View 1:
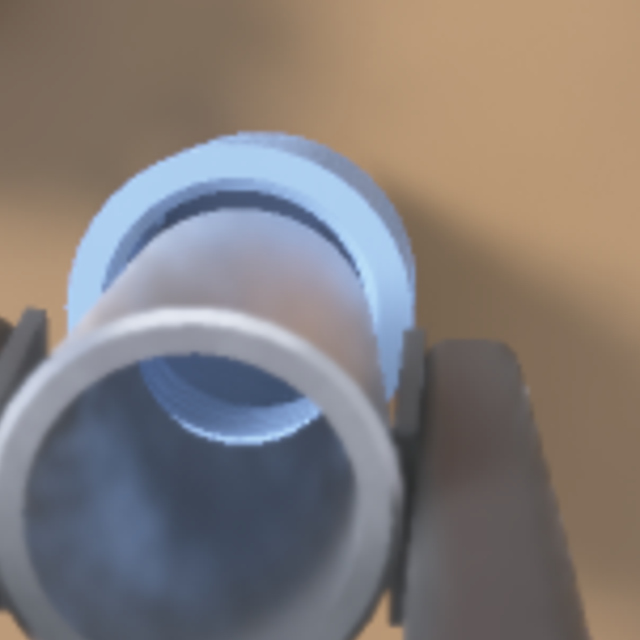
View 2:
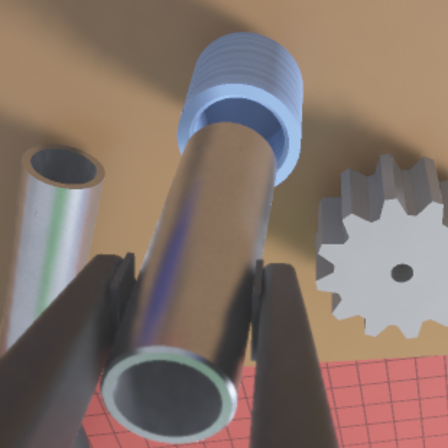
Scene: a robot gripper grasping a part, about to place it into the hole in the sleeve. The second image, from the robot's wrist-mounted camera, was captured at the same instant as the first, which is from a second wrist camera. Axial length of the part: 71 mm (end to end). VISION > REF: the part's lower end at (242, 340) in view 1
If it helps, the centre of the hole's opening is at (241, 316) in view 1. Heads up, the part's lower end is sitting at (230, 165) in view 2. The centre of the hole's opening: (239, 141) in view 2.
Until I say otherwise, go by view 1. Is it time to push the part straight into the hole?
No. Swing the part's tail end 2 deg left, pivoting on its tip. Shift the part 1 mm left and 1 mm toward the top of the picture. Then slide it straight in.
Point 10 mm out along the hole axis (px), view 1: (231, 330)
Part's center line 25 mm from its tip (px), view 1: (230, 385)
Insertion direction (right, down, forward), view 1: [-0.13, -0.18, 0.97]
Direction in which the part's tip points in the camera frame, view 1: [-0.17, -0.18, 0.97]
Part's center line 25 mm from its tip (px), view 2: (213, 229)
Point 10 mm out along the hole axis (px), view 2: (235, 163)
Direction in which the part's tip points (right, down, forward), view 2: [-0.01, -0.63, 0.78]
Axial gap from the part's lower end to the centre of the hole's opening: 12 mm
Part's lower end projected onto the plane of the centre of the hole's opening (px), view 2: (234, 139)
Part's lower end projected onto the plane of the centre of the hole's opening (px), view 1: (254, 323)
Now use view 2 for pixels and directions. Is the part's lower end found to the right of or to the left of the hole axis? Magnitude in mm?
1 mm left
